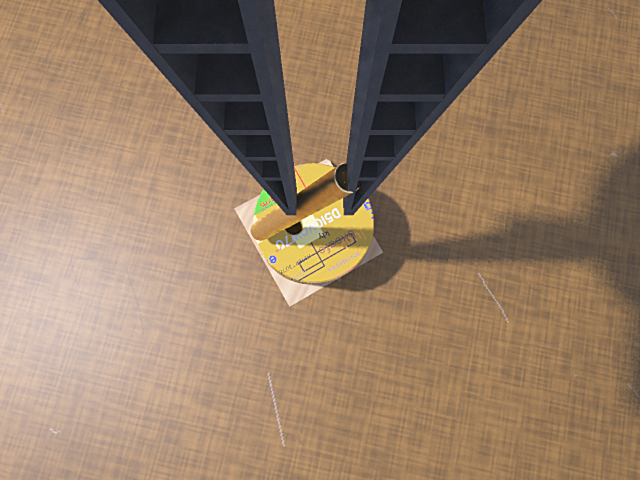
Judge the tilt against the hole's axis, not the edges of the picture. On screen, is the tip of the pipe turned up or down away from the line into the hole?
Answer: down
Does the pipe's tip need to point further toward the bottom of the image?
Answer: No
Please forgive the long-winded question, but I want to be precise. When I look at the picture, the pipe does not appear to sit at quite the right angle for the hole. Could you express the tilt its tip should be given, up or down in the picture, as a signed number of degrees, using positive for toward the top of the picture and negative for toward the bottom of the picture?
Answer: +3°
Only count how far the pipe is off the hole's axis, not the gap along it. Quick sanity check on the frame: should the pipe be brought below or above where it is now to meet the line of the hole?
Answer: Above
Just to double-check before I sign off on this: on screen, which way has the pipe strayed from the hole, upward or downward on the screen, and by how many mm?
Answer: Downward, 3.3 mm
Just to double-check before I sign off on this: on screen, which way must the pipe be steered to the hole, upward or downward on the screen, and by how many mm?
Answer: Upward, 3.3 mm
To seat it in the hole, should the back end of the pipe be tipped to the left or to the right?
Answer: left
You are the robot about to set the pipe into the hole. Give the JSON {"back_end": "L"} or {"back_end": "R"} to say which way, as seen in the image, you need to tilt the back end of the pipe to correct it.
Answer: {"back_end": "L"}
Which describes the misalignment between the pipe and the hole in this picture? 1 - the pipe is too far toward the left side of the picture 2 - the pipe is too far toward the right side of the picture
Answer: 1
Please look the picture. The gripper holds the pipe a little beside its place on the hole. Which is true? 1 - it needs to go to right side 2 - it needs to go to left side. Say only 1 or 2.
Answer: 1
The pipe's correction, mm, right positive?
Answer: 12.1 mm
